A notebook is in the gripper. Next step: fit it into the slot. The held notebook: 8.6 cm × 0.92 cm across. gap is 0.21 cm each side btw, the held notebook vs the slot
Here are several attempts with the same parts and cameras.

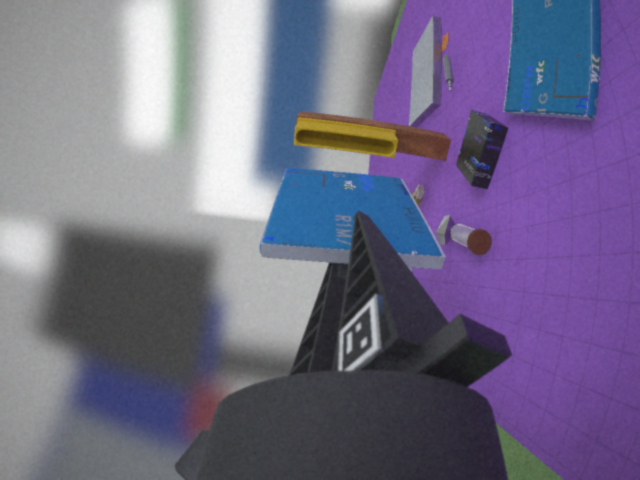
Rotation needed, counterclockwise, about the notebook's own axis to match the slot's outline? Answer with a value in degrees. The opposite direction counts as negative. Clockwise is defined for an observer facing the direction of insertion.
-1
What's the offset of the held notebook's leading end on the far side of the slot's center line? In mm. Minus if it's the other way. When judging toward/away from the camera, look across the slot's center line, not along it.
8.8
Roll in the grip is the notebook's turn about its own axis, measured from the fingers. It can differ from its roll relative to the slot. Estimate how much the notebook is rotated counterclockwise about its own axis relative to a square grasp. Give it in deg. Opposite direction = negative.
25
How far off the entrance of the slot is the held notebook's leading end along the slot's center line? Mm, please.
Hard to tell at this size: probably 48 to 78 mm. A closer look would settle it.

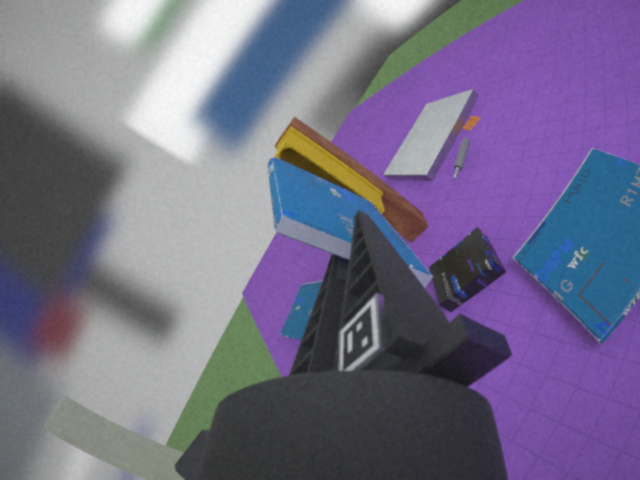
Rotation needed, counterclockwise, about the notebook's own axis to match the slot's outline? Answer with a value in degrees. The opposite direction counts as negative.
-8
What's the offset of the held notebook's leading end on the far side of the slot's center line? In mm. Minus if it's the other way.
-4.3
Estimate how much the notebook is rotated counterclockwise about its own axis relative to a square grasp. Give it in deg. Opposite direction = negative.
-1
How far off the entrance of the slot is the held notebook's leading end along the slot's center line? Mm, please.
8.2 mm

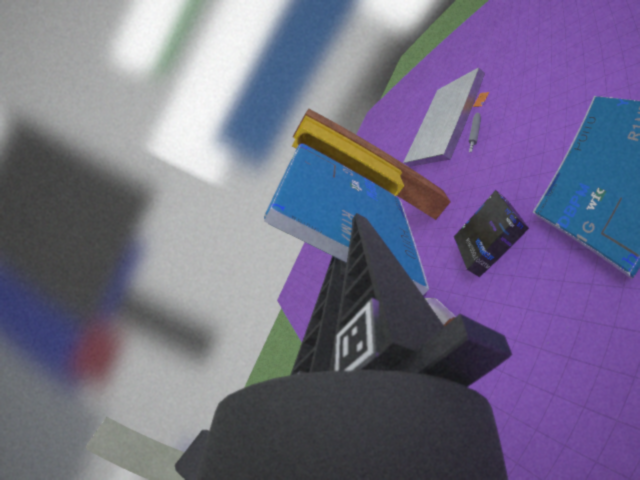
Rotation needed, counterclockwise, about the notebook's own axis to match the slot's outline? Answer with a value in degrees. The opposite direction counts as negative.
0
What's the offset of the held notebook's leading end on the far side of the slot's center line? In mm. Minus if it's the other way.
0.0
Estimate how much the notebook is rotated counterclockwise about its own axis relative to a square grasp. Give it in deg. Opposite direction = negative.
0
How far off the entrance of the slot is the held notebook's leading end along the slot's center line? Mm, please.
21.4 mm

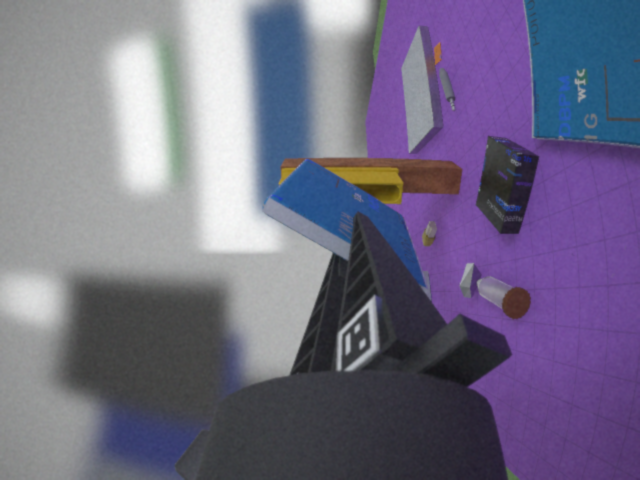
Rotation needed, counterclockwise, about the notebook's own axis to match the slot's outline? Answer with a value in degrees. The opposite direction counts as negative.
30
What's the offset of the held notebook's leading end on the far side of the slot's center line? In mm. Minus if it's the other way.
-1.9
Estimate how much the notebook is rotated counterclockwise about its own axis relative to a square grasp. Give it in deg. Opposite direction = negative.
1
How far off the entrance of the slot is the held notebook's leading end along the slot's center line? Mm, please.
5.3 mm

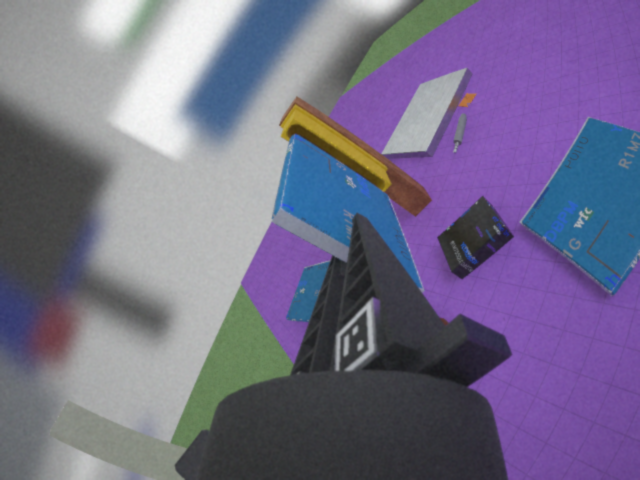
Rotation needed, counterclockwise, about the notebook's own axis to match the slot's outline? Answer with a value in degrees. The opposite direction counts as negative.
0
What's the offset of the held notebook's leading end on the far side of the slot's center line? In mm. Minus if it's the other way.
-0.1
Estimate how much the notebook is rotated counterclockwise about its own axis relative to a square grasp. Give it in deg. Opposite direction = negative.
-6
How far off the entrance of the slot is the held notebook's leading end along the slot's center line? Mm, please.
17.6 mm

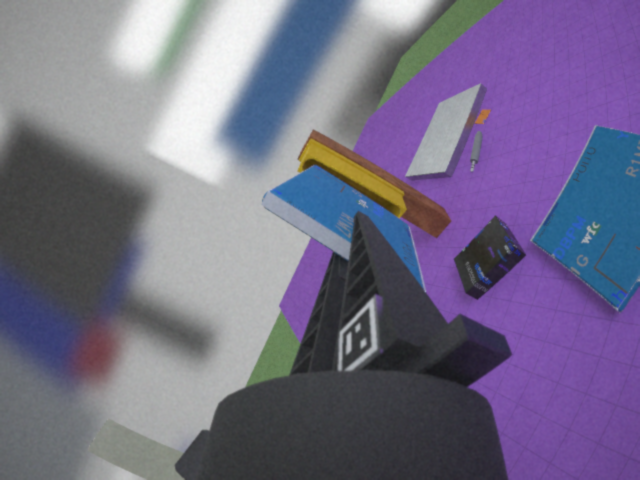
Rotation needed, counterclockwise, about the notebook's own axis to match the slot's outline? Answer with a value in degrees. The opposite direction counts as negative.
0
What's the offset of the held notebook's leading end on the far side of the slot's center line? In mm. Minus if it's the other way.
-2.0
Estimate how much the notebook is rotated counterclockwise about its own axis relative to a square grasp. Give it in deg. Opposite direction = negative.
1
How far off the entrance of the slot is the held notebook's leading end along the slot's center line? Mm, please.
20.9 mm
